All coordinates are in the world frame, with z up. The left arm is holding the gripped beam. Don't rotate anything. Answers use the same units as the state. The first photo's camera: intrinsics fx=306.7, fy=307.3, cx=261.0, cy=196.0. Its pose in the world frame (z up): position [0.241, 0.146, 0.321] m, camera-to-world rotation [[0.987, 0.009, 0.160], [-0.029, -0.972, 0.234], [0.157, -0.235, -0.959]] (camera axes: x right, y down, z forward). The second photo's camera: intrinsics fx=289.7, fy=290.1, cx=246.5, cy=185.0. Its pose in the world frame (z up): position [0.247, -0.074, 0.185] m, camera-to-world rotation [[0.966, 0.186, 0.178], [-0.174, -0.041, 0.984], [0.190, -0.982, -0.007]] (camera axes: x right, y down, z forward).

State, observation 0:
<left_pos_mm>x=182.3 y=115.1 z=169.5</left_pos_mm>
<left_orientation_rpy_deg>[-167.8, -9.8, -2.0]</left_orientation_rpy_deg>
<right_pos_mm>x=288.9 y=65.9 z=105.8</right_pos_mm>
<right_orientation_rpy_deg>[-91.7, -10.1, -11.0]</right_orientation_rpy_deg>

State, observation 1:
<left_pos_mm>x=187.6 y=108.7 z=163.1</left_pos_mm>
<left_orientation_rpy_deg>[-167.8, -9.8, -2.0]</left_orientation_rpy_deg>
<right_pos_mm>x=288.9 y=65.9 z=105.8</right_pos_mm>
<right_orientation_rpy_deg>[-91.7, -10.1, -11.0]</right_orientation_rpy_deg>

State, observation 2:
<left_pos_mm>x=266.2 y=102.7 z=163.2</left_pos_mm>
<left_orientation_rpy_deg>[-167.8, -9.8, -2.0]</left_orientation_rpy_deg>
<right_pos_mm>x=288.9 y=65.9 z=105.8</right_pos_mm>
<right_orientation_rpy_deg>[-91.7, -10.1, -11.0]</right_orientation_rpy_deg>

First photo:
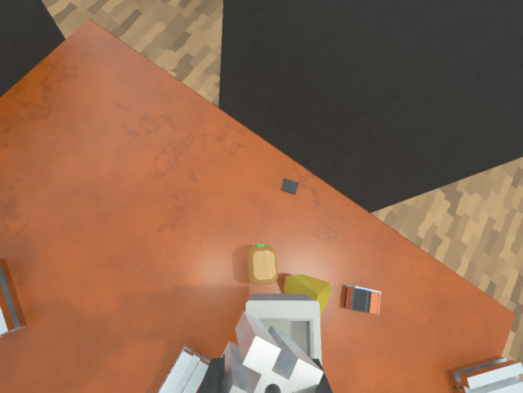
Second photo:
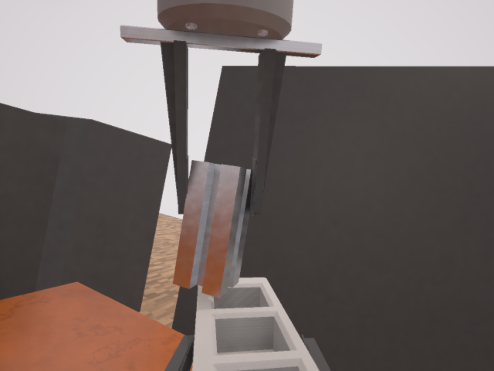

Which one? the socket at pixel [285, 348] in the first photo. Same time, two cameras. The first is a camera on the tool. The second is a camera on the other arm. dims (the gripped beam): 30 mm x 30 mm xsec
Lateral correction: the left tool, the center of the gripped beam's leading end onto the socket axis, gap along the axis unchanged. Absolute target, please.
x=285.6 y=99.5 z=166.5

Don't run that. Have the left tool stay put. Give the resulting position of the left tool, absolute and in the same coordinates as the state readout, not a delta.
x=266.2 y=102.7 z=163.2
